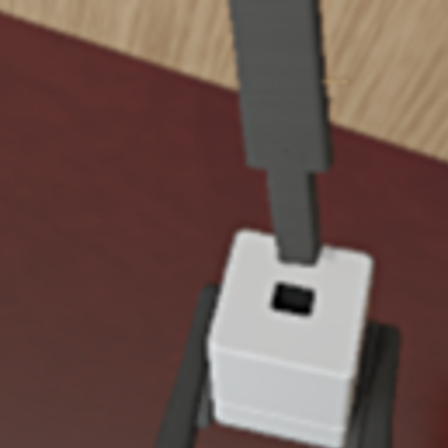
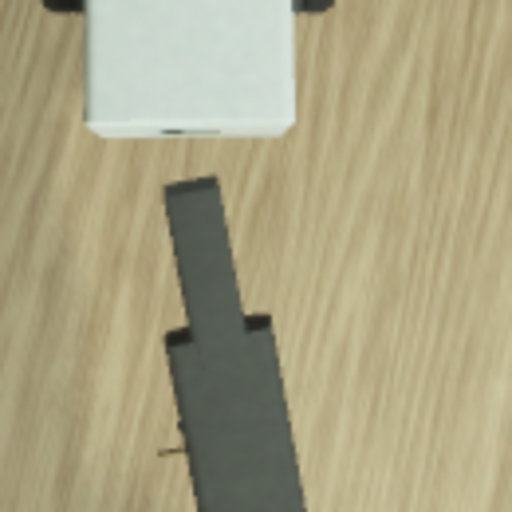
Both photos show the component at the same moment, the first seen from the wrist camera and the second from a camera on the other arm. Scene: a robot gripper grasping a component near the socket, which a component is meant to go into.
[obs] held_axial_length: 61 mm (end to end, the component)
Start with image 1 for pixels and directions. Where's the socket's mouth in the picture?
(293, 299)
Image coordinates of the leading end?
(299, 256)
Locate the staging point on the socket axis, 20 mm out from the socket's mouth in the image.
(295, 219)
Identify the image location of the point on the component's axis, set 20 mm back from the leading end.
(287, 128)
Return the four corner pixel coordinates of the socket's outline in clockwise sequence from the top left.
(274, 279), (318, 288), (311, 319), (267, 310)
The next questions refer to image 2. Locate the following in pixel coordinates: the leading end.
(190, 185)
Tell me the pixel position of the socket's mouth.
(190, 131)
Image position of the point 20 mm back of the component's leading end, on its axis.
(226, 373)
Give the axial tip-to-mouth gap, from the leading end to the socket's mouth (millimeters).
5.1
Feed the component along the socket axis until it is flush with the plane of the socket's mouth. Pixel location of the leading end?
(189, 133)
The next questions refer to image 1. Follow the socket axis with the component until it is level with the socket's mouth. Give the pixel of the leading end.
(299, 275)
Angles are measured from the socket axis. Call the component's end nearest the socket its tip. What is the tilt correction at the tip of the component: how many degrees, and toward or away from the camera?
21° away from the camera
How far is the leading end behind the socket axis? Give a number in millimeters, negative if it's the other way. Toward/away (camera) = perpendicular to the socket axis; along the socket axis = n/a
3.6
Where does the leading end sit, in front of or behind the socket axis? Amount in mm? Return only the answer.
3.6 mm behind
